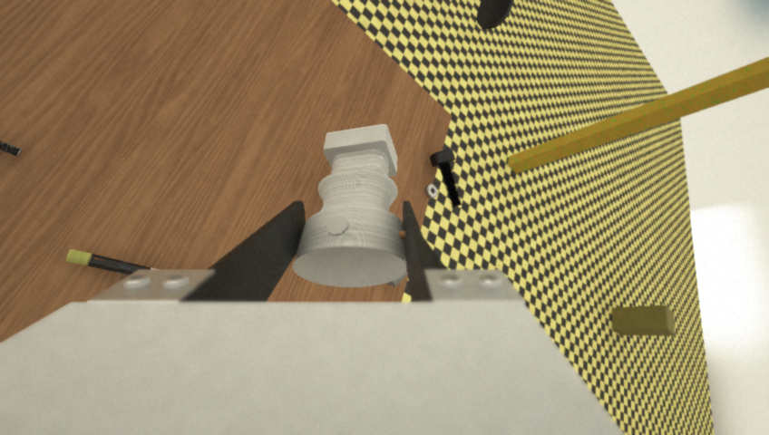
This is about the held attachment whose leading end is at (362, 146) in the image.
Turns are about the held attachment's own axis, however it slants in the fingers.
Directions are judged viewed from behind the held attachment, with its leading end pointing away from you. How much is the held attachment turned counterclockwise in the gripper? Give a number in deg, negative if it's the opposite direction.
+14.1
